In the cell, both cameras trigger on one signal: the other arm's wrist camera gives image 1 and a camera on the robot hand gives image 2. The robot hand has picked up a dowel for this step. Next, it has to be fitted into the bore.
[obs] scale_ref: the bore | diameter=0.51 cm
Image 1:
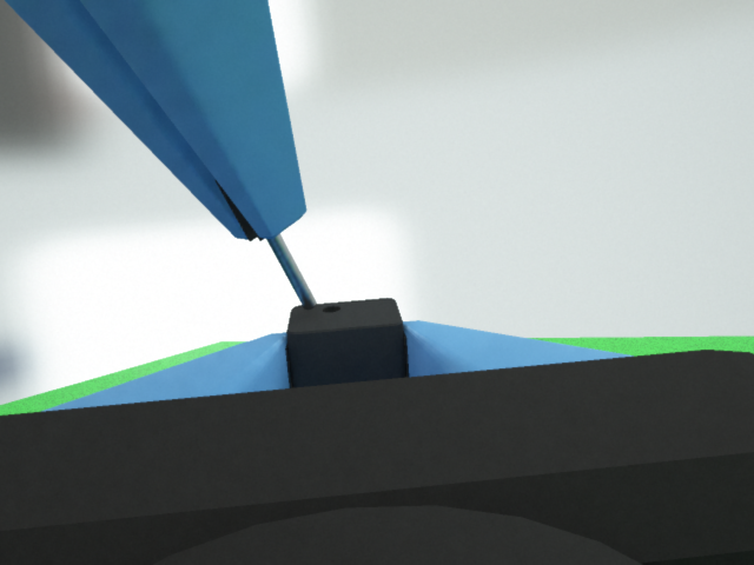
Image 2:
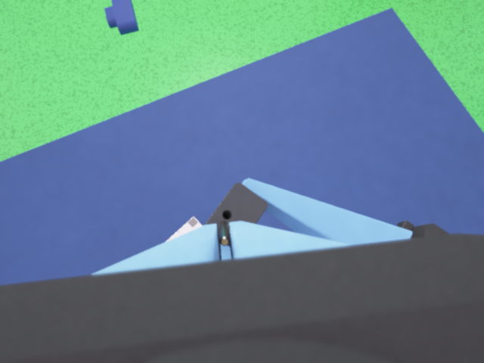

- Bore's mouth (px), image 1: [331, 309]
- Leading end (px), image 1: [311, 306]
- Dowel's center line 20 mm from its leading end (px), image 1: [278, 246]
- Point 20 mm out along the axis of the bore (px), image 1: [324, 241]
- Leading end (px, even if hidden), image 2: [223, 224]
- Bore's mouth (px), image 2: [227, 214]
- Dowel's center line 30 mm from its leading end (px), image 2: [224, 241]
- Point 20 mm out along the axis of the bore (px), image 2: [232, 210]
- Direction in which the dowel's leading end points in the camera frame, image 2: [-0.07, -0.14, 0.99]
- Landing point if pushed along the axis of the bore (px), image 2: [222, 224]
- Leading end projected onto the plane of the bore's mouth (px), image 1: [311, 312]

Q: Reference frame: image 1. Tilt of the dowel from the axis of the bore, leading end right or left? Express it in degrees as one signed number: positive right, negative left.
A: 20

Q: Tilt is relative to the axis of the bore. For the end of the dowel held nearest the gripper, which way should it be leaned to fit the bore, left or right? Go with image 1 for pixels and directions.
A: right

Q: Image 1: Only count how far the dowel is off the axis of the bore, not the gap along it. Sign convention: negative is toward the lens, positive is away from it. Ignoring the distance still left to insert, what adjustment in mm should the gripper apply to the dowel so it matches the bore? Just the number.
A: 0.9

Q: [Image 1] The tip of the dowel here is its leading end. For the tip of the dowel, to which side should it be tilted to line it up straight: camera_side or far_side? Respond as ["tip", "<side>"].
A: ["tip", "camera_side"]

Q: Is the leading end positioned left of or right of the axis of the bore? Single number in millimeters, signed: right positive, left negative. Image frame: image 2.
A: -2.2

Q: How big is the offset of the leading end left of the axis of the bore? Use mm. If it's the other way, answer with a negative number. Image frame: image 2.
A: 2.2

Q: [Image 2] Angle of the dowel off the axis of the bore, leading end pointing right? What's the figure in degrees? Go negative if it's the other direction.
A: 6

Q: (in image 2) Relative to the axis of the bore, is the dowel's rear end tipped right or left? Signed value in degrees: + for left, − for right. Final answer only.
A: 6
